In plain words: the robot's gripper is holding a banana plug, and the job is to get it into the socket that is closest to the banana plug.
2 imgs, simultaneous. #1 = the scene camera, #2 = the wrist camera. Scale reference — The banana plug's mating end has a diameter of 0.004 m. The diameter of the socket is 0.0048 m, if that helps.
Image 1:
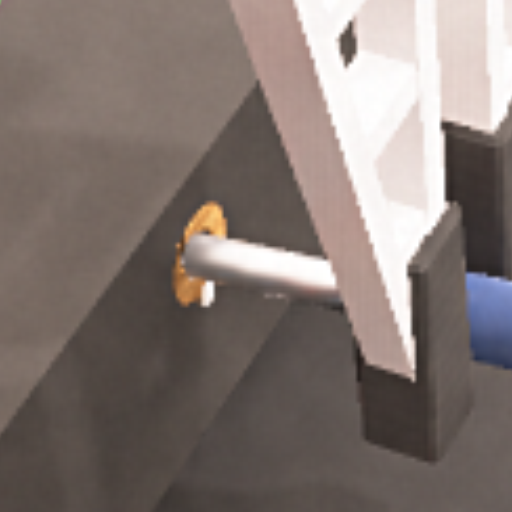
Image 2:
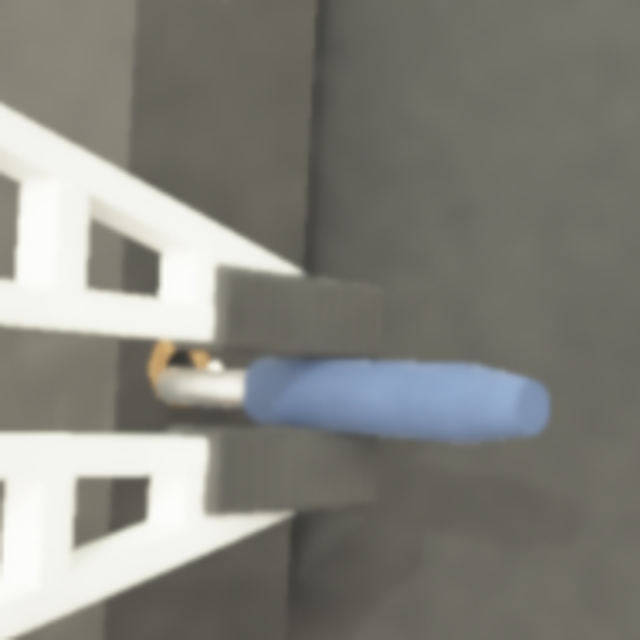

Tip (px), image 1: x=189, y=253
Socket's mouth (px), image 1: x=198, y=253
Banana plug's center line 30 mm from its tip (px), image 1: x=497, y=322
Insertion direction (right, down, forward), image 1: [-0.88, -0.23, 0.41]
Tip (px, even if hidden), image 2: x=168, y=384
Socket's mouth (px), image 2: x=180, y=368
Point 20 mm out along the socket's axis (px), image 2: x=310, y=373
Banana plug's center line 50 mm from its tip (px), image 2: x=500, y=406
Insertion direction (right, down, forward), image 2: [-0.80, -0.03, 0.60]
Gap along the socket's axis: 0.3 mm
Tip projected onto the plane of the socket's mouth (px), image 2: x=166, y=384
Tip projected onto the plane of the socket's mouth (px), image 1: x=185, y=252
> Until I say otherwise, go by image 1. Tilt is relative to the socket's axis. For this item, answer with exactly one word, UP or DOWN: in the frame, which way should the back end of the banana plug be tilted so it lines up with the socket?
DOWN
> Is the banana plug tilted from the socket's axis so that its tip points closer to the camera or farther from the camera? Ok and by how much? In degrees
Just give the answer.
Farther, 6°
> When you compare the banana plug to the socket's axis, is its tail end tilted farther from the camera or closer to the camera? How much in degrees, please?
Closer, 6°
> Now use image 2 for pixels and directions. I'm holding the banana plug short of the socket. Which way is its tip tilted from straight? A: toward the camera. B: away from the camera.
B
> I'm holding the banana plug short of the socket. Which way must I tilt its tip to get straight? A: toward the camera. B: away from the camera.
A
